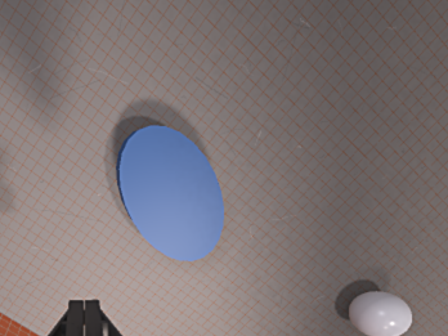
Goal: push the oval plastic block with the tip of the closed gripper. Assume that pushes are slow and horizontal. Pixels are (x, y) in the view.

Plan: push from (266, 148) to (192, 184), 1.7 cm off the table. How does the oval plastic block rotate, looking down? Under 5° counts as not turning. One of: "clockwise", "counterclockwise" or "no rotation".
no rotation
